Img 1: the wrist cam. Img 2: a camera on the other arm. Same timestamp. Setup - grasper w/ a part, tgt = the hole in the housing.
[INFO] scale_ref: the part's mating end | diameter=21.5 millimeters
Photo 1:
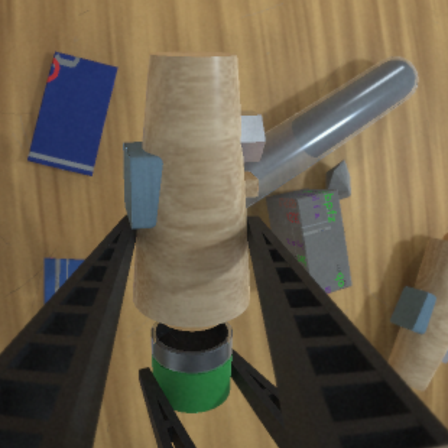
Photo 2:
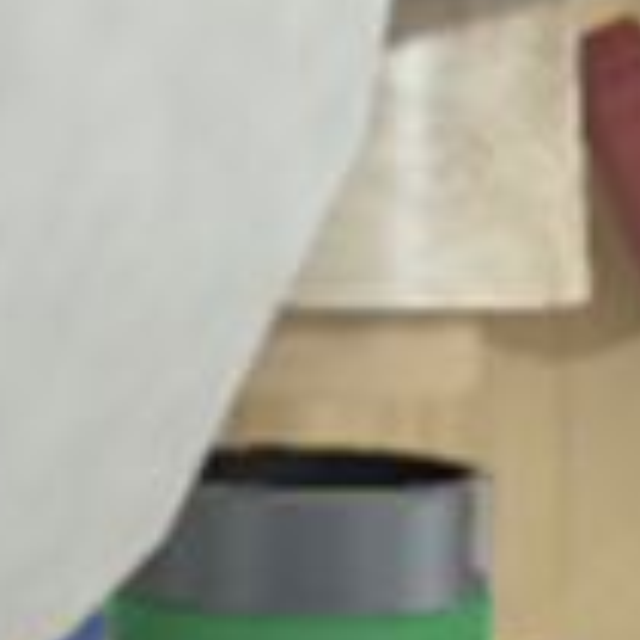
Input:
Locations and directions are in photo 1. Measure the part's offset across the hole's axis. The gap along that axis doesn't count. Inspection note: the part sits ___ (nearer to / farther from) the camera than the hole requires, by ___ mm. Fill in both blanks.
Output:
Farther from, 1.8 mm
